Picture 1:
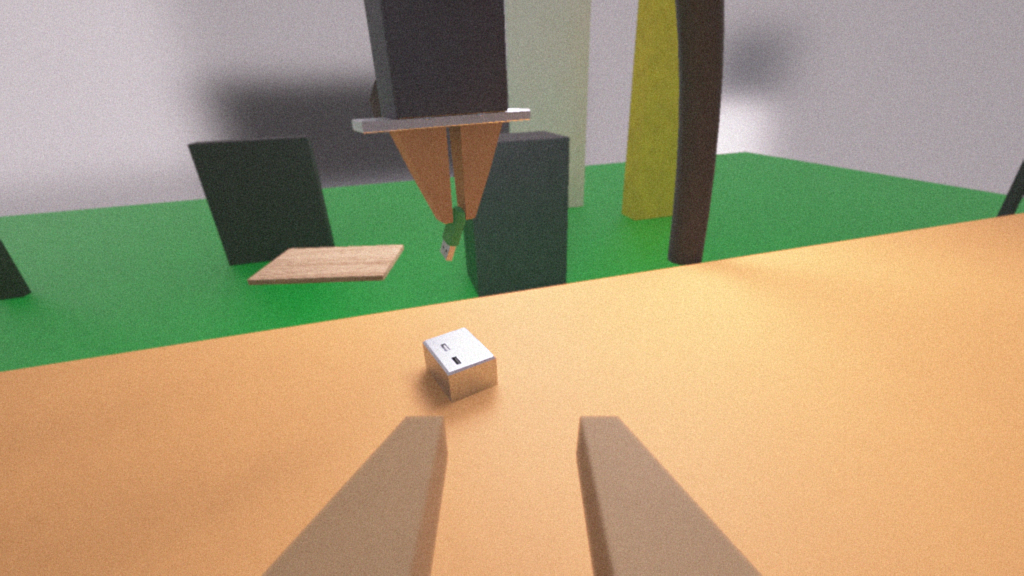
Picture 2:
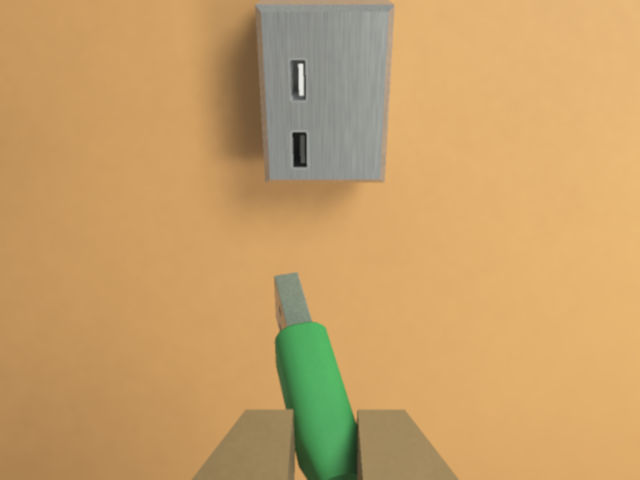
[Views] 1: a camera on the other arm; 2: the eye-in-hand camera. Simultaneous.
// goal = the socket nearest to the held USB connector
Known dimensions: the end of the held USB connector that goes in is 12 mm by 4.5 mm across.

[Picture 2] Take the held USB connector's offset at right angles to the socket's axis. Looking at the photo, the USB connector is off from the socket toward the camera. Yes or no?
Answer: Yes
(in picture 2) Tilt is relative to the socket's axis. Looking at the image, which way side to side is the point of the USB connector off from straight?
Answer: Left
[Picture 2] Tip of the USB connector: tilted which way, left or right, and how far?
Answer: 17° to the left
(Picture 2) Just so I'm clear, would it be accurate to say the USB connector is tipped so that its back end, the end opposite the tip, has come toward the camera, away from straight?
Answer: No
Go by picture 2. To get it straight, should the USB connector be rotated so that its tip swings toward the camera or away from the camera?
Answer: Away from the camera
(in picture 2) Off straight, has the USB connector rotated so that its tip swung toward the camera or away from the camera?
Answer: Toward the camera
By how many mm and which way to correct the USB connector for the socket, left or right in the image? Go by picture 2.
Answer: 1 mm left
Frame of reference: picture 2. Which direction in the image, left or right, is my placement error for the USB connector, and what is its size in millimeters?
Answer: Right, 1 mm
